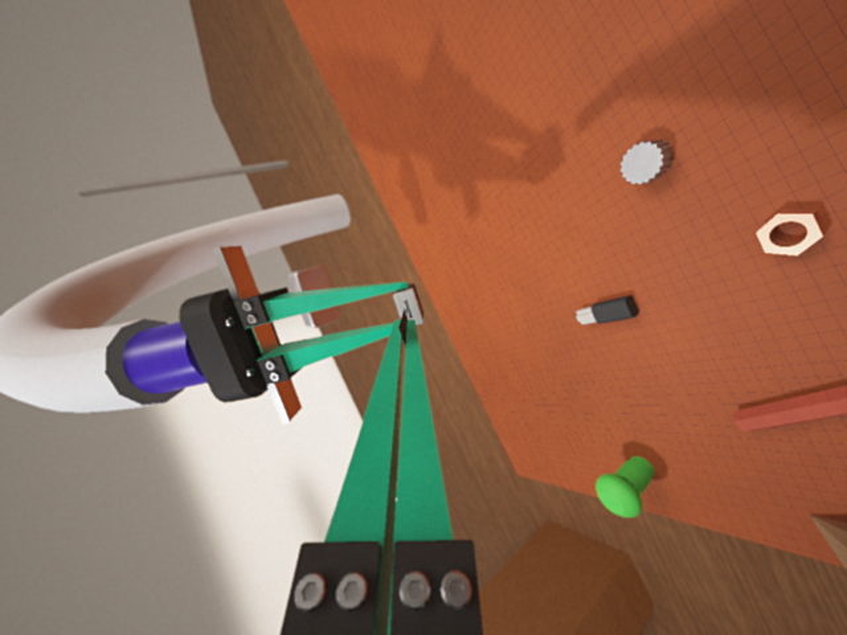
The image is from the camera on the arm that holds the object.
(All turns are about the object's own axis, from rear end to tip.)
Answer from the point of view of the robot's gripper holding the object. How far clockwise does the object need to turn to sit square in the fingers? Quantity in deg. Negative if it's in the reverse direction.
+16
